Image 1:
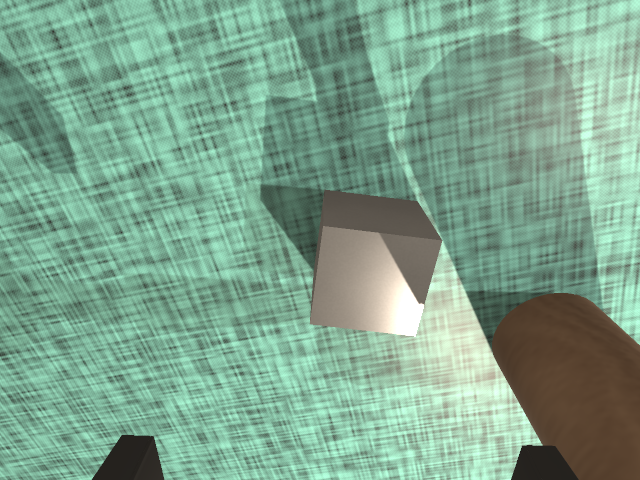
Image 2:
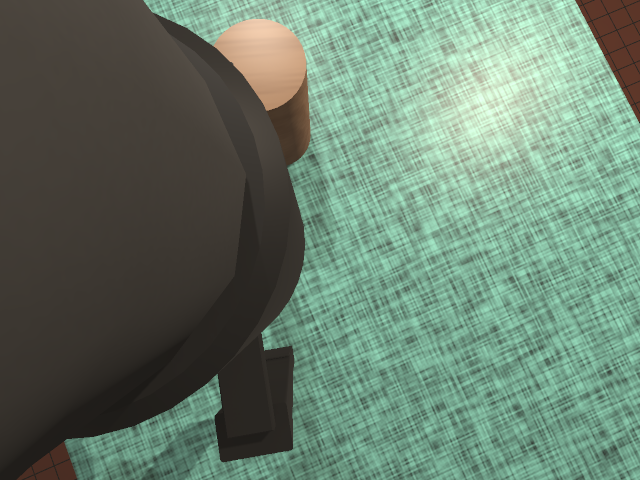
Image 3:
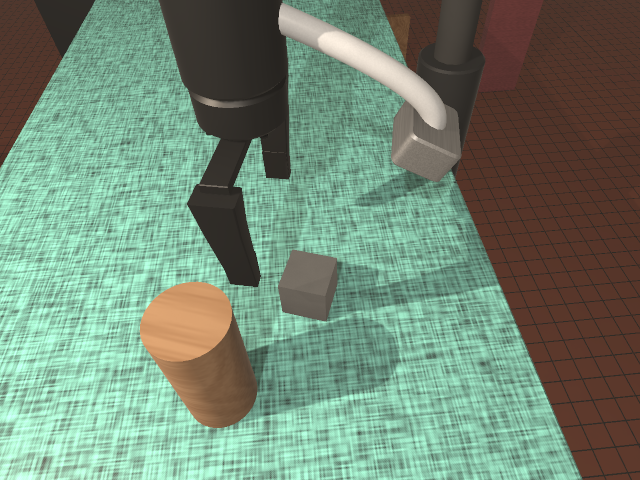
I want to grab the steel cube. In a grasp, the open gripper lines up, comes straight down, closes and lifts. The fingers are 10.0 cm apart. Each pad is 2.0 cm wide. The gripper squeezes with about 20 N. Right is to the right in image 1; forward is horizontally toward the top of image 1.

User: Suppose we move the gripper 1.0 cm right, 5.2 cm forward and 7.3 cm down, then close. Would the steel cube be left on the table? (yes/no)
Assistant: no

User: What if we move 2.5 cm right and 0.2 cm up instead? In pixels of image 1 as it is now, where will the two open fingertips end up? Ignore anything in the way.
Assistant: [244, 467] and [606, 476]

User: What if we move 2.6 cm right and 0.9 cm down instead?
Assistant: [254, 435] and [587, 443]

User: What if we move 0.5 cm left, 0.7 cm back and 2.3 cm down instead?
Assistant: [174, 411] and [465, 418]

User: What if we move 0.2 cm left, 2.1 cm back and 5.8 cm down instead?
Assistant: [214, 369] and [441, 374]

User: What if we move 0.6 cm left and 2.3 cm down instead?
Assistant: [168, 397] and [465, 403]

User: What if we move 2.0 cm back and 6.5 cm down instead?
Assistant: [223, 356] and [442, 361]
